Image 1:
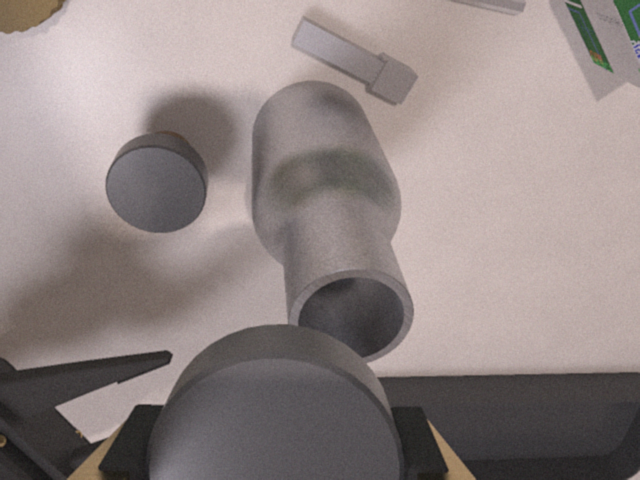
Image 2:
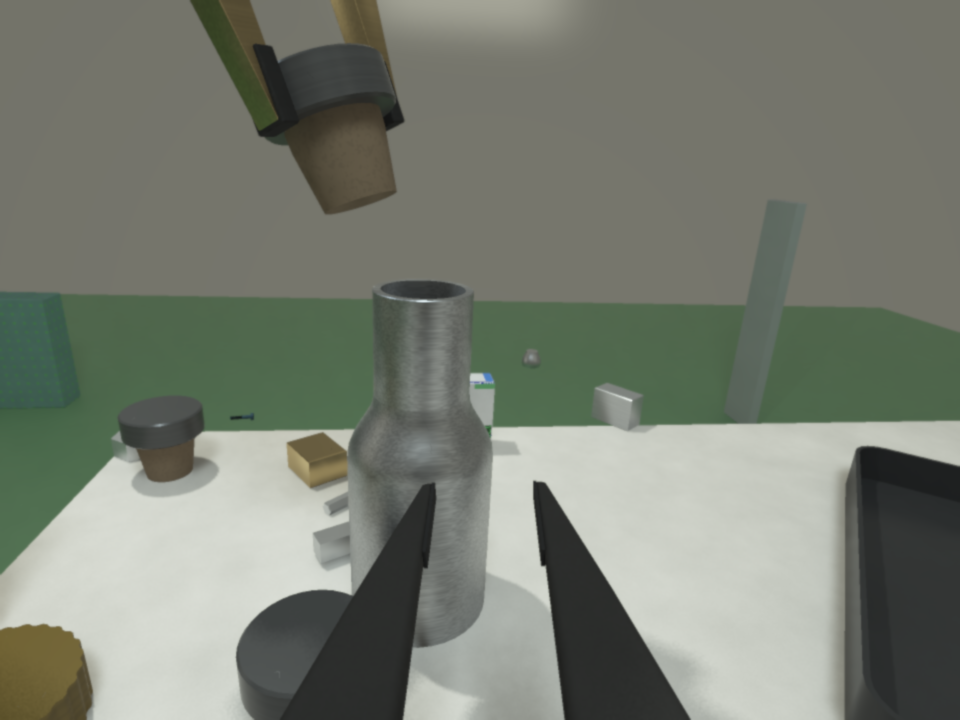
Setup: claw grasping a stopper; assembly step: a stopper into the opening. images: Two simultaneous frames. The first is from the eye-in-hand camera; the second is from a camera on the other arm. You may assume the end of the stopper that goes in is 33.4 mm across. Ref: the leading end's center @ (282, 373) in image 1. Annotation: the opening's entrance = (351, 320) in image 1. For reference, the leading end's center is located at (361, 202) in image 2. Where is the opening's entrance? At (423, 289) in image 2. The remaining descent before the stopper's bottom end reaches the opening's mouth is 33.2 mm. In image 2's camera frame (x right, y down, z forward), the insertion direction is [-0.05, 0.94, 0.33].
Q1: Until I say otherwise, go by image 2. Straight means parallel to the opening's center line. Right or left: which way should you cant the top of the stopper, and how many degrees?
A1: Right, 19 degrees
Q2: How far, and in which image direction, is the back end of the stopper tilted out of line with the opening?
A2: 19° to the left
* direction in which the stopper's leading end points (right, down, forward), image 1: [-0.01, -0.18, 0.98]
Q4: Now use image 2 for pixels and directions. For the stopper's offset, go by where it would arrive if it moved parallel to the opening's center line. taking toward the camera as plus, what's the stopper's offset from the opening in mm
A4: +11.3 mm
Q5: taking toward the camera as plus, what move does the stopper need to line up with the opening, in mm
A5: -11.3 mm
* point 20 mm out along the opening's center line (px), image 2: (424, 238)
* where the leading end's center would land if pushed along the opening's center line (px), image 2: (363, 294)
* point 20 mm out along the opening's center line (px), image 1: (361, 365)
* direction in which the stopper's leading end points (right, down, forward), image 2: [0.31, 0.93, 0.20]
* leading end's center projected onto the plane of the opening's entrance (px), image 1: (278, 294)
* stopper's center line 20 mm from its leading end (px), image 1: (280, 411)
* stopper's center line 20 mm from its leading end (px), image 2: (341, 146)
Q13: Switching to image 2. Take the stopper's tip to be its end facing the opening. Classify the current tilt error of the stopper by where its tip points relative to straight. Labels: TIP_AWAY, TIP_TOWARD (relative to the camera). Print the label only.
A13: TIP_TOWARD
